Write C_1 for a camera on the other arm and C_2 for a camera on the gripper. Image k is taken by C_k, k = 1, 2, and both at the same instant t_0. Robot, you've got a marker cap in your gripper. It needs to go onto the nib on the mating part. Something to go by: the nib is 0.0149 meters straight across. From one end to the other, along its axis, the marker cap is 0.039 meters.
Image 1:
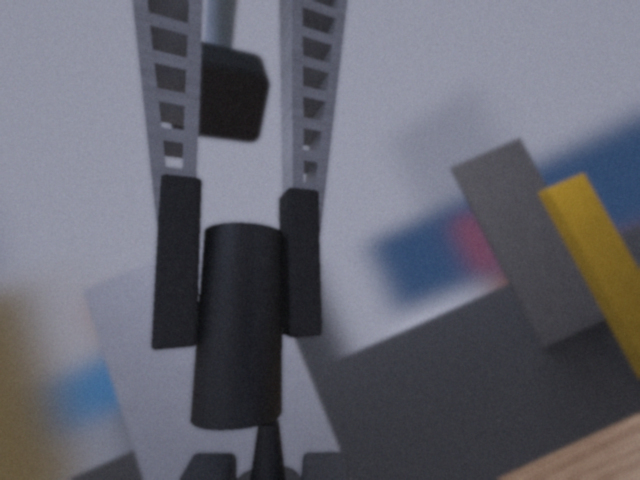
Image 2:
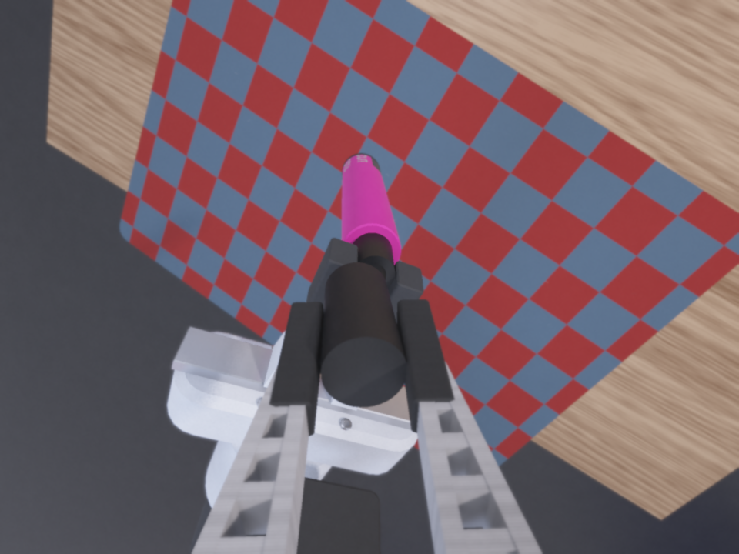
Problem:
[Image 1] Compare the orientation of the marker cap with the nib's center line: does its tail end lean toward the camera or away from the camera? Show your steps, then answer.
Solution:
If it were straight, the marker cap would be seen about 72° from end-on
It's seen about 76° from end-on
Its tail end leans 76 - 72 = 4° away from the camera, so its leading end points toward the camera
Final answer: away
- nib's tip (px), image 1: (268, 422)
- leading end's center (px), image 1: (237, 416)
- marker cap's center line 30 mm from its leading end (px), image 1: (243, 272)
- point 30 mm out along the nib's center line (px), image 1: (270, 277)
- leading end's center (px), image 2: (356, 290)
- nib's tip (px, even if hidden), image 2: (376, 292)
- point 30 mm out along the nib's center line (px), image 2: (385, 357)
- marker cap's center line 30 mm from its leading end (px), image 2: (361, 349)
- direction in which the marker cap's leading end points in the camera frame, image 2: [-0.07, -0.43, 0.90]
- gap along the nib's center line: 1.4 mm
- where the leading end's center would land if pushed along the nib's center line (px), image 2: (356, 288)
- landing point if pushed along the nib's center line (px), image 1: (237, 424)
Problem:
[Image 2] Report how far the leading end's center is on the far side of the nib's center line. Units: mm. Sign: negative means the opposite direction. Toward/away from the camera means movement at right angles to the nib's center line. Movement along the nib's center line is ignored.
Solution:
-2.0
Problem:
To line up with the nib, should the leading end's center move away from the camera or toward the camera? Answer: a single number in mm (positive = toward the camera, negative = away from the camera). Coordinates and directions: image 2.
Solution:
-2.0
